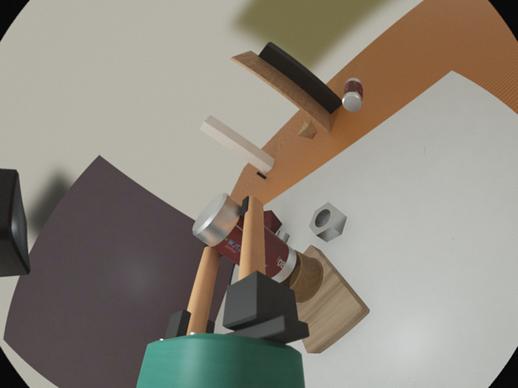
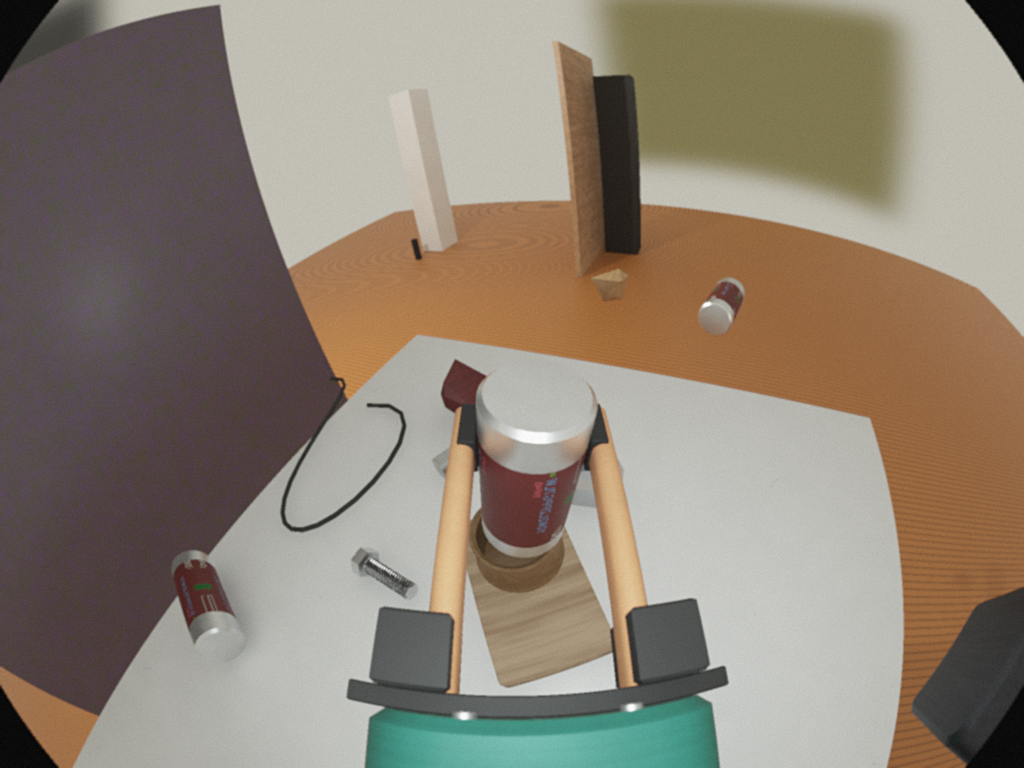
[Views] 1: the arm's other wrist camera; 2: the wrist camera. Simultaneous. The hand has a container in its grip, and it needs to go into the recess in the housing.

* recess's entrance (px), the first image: (284, 271)
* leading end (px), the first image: (280, 265)
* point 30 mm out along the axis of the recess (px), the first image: (259, 259)
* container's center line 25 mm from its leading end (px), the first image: (261, 253)
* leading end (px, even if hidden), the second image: (523, 522)
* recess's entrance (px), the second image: (513, 529)
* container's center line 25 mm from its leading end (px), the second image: (526, 495)
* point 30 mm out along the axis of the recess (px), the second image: (504, 499)
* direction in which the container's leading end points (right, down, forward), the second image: [-0.03, 0.77, 0.63]
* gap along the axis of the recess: 11.2 mm
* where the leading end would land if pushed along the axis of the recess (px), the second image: (525, 533)
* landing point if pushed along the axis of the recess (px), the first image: (288, 269)

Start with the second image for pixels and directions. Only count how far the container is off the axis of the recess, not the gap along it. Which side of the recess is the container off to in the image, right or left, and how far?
Right, 5.6 mm

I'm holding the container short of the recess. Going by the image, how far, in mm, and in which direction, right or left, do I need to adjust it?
5.6 mm, left

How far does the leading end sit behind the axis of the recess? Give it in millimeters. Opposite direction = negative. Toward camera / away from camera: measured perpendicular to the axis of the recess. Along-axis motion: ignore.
-3.8

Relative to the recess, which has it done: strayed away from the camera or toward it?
toward

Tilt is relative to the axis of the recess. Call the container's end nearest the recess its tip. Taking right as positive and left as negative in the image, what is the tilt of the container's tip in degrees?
-10°
